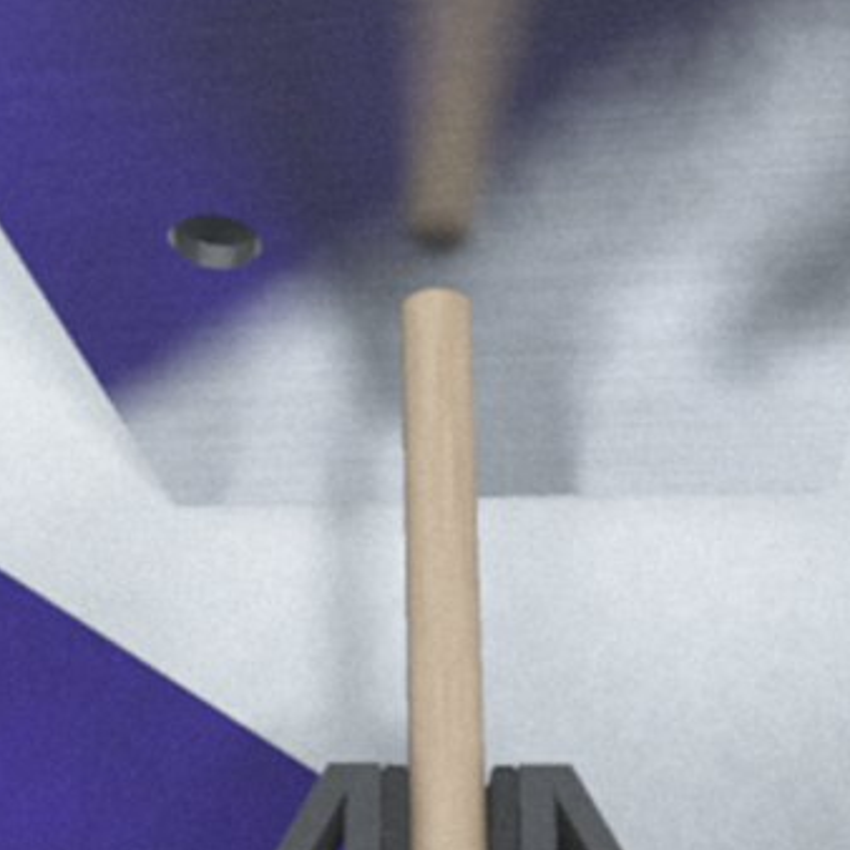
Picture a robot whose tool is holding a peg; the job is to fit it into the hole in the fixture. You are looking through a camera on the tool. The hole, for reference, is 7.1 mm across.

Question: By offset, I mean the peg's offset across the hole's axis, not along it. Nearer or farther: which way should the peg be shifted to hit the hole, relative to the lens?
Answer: Nearer
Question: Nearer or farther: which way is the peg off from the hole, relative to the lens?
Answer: Farther
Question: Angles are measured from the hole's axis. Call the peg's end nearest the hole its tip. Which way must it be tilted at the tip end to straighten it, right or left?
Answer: right
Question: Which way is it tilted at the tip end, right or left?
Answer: left
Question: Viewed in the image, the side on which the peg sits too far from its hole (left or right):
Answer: Right
